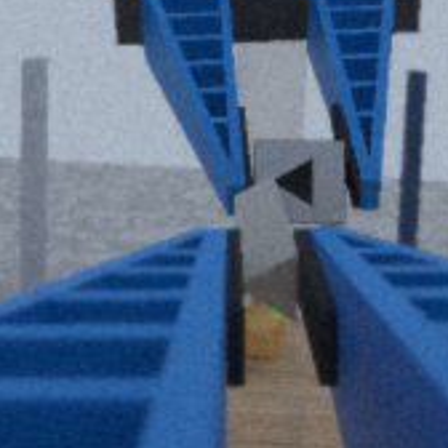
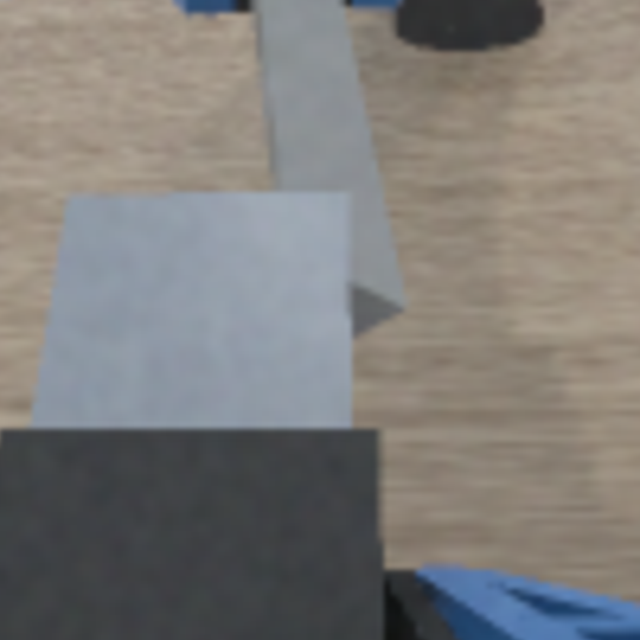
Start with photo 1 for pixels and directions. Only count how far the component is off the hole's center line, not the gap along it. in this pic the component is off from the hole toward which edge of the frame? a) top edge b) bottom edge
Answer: b
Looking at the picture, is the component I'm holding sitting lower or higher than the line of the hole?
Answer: lower
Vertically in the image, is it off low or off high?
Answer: Low
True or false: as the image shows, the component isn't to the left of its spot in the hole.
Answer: False
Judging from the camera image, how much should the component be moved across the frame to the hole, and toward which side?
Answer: 8.0 mm toward the right
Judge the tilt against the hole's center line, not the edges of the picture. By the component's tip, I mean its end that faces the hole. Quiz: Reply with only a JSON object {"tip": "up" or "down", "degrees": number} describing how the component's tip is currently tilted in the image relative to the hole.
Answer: {"tip": "up", "degrees": 8}
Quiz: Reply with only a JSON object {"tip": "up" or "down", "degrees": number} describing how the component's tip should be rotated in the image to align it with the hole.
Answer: {"tip": "down", "degrees": 8}
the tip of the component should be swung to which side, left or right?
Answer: right
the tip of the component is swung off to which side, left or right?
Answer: left
